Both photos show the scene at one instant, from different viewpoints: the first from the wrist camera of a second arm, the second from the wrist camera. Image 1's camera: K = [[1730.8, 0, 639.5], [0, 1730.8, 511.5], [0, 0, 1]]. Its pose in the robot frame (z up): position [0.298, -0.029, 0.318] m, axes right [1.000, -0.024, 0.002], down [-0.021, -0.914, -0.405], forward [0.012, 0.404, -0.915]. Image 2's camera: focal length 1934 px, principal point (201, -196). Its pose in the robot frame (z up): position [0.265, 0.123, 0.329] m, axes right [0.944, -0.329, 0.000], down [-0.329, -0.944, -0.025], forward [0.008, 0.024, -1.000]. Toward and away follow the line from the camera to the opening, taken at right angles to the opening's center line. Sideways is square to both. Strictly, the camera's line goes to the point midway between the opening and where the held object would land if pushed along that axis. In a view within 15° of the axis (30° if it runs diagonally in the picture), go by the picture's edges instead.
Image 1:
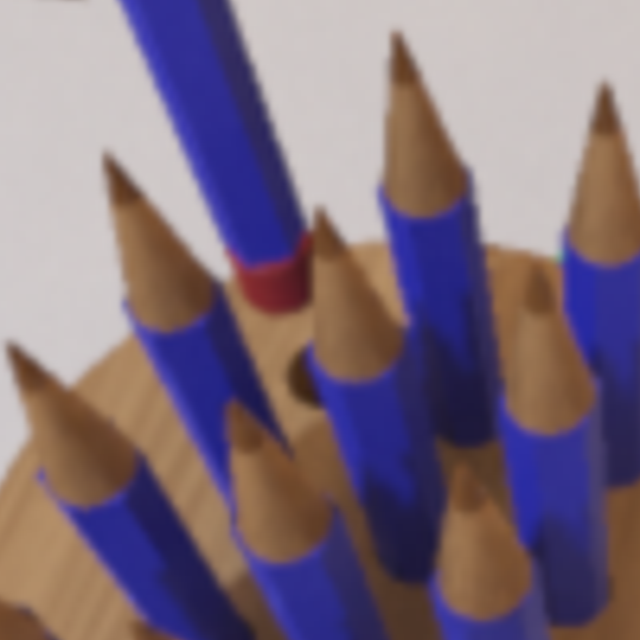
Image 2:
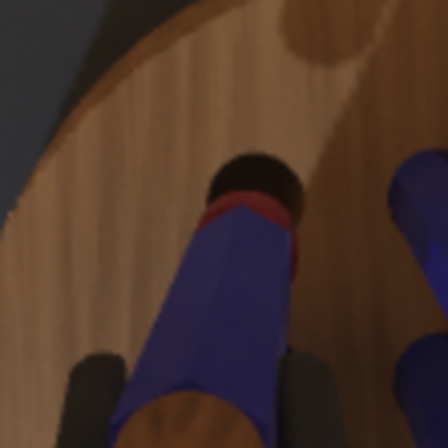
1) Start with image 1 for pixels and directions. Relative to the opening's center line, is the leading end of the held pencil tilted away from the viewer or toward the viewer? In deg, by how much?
Toward, 4°
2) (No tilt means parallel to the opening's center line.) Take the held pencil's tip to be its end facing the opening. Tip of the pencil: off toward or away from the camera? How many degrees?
Toward, 4°
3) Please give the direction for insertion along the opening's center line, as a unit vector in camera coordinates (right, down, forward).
[0.00, 0.40, 0.91]
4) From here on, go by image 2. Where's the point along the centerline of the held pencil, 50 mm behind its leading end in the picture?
(221, 343)
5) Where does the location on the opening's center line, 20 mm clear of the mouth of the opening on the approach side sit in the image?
(261, 237)
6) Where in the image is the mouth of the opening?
(255, 202)
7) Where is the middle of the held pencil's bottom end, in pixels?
(246, 242)
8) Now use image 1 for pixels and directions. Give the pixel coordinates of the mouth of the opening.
(326, 373)
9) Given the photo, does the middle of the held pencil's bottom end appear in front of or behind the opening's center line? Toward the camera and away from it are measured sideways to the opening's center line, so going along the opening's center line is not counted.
Behind
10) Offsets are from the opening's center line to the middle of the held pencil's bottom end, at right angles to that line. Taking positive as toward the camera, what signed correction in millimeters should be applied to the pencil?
+0.9 mm
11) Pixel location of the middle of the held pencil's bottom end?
(285, 285)
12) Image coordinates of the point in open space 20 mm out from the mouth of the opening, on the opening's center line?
(300, 298)
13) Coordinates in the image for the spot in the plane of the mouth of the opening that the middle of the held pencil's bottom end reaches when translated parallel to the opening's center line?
(315, 371)
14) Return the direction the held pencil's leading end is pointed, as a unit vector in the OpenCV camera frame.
[0.04, 0.46, 0.89]
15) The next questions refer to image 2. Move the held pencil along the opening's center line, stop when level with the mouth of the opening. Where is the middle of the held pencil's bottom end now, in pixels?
(242, 203)
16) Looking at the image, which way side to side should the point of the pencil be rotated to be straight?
Left
